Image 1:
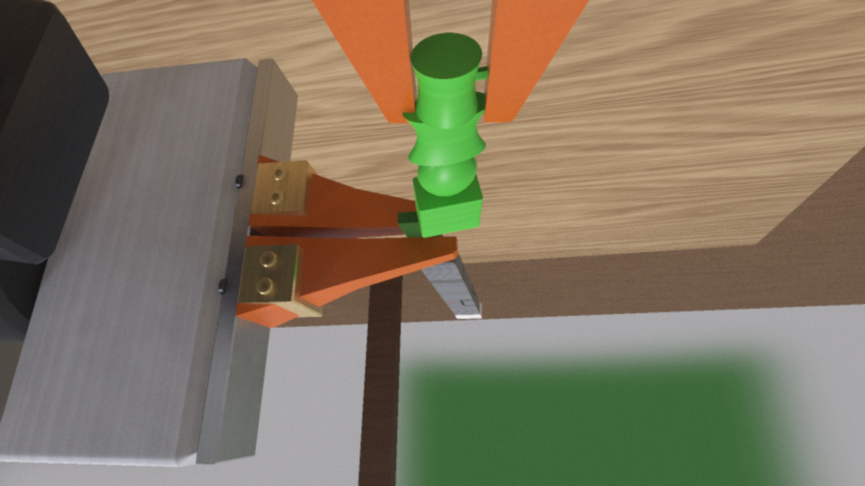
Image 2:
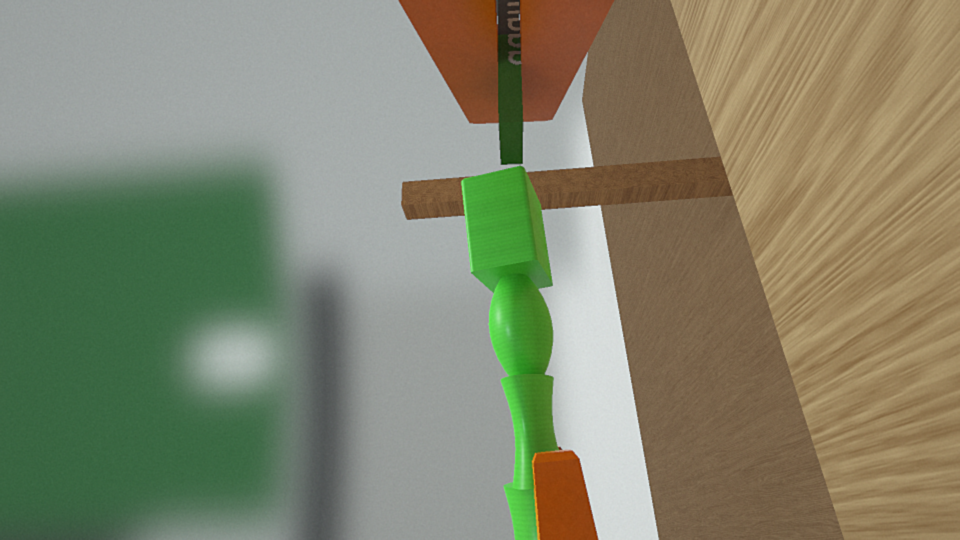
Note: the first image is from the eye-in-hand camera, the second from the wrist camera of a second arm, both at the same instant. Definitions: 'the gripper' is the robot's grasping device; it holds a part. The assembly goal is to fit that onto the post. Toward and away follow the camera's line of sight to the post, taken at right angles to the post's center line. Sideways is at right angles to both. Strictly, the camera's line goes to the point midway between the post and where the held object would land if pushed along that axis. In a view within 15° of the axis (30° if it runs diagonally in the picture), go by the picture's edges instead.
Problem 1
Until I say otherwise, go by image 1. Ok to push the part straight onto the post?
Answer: Not yet. Swing the part's back end 10° to the left, pivoting on its leading end. Twist it 12° clockwise, as seen from its back end. Move the part 8.1 mm to the left and 5.3 mm further from the camera. Then push it straight on.

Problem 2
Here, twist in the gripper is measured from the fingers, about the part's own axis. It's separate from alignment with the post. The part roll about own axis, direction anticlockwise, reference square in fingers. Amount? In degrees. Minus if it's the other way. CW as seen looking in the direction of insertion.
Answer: 12

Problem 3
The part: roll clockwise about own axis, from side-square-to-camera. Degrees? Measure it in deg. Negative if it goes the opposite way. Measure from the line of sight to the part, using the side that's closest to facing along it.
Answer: -12

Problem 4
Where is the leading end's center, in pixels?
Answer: (447, 217)

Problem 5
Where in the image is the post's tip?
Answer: (414, 216)

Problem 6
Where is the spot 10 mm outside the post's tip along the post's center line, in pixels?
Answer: (405, 202)

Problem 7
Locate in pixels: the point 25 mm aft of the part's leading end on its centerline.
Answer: (447, 163)

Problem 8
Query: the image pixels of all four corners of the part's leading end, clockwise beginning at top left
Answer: (415, 207), (471, 196), (480, 227), (422, 238)

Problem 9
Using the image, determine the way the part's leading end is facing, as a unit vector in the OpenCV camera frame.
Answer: [0.04, 0.43, 0.90]

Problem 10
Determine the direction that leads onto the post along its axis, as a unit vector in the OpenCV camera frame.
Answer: [0.19, 0.33, 0.93]

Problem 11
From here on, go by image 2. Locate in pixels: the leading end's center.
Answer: (503, 192)

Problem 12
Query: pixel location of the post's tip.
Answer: (511, 144)

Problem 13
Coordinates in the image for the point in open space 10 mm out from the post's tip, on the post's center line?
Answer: (512, 202)

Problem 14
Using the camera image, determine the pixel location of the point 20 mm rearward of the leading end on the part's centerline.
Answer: (519, 314)

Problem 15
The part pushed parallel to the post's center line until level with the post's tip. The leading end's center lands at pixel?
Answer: (503, 183)

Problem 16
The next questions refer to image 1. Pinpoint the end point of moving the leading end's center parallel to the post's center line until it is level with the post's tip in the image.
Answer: (448, 219)

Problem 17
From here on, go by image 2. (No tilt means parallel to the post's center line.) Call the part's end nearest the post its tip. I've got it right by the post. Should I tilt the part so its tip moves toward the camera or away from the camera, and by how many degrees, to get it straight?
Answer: Tip away from the camera, 9°

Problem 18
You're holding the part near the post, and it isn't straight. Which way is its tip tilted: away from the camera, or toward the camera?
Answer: toward
